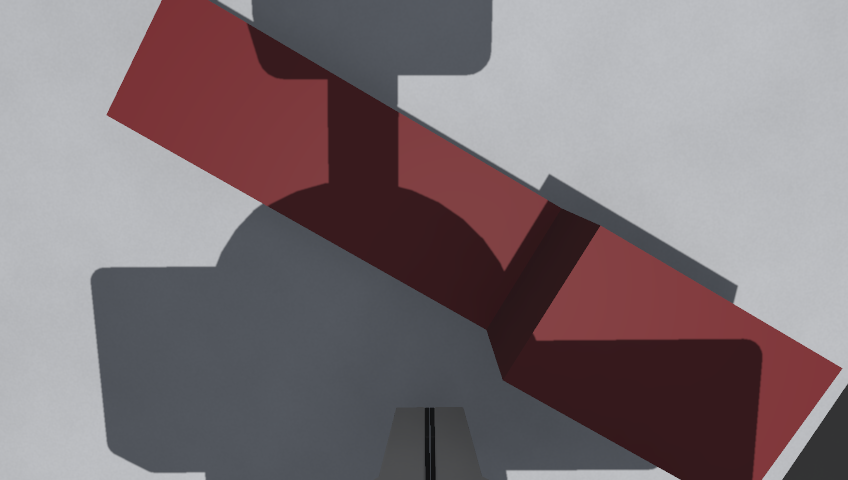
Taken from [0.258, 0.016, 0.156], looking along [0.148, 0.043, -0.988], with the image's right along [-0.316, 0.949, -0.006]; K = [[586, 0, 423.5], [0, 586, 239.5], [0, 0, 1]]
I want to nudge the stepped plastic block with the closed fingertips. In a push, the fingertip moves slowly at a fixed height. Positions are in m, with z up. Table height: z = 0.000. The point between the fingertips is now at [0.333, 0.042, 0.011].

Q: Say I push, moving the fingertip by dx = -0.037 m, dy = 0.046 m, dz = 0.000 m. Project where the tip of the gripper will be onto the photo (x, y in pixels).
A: [643, 377]

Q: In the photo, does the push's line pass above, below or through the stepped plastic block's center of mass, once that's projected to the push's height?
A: Below it

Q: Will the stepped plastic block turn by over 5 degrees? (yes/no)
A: yes
